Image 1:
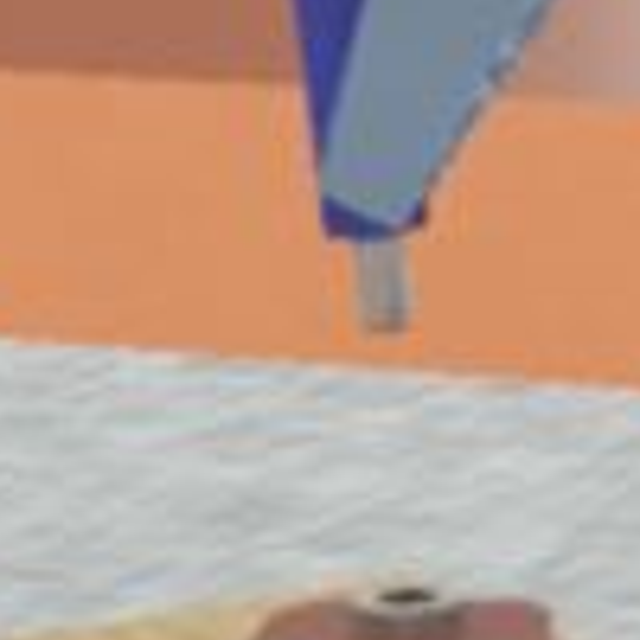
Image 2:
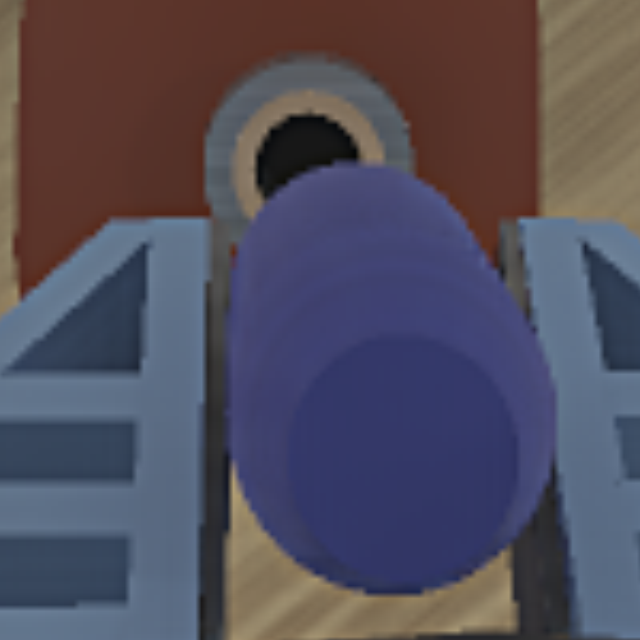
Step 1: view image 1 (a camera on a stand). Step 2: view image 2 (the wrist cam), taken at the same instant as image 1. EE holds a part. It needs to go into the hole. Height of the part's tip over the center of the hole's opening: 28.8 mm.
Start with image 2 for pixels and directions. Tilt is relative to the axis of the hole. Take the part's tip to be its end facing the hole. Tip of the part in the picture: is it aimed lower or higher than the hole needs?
lower
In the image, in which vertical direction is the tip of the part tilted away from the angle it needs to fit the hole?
Down
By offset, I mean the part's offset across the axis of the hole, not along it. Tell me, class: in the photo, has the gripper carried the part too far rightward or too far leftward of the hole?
It has carried it too far rightward.
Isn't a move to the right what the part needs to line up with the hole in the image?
No
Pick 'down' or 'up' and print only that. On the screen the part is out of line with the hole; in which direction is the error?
up
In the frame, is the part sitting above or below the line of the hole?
Above
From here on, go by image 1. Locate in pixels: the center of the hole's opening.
x=407, y=597
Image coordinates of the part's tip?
x=389, y=330
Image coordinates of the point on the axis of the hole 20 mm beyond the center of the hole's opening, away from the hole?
x=399, y=413
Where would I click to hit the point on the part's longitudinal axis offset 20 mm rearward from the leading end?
x=365, y=145
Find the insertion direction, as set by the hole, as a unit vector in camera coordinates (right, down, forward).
[0.04, 0.99, 0.13]
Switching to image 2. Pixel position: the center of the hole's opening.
x=308, y=169
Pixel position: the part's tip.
x=348, y=264
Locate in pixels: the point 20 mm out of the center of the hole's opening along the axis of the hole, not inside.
x=315, y=245
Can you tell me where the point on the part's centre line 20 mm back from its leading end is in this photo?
x=367, y=329
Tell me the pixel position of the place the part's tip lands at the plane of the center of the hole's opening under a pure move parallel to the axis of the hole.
x=332, y=151
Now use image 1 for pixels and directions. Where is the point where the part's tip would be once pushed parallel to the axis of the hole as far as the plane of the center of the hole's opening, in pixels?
x=400, y=594
